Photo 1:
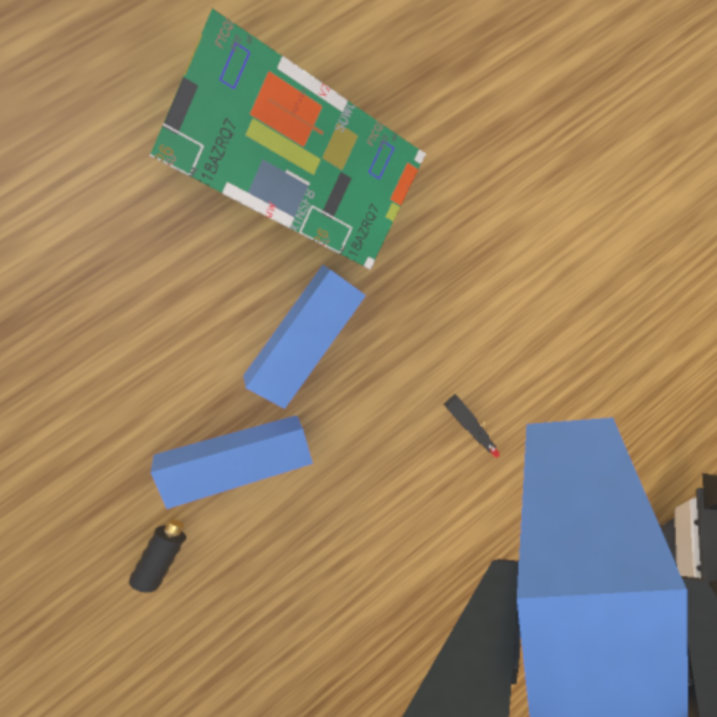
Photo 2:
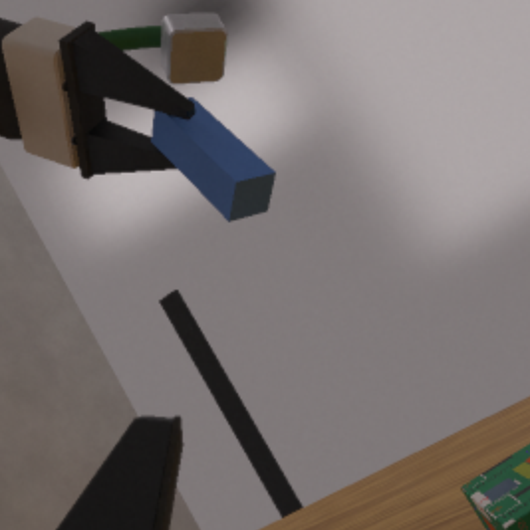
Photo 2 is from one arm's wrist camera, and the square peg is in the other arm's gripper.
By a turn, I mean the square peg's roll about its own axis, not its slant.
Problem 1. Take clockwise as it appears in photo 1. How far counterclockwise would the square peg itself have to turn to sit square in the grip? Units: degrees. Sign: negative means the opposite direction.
-10

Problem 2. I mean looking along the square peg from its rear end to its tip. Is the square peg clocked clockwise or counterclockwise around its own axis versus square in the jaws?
counterclockwise

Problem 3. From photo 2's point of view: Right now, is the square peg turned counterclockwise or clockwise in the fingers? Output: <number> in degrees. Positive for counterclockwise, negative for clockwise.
-10

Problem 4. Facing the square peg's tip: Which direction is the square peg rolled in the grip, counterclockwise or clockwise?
clockwise

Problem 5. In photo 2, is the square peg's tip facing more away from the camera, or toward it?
toward

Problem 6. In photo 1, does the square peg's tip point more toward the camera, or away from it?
away
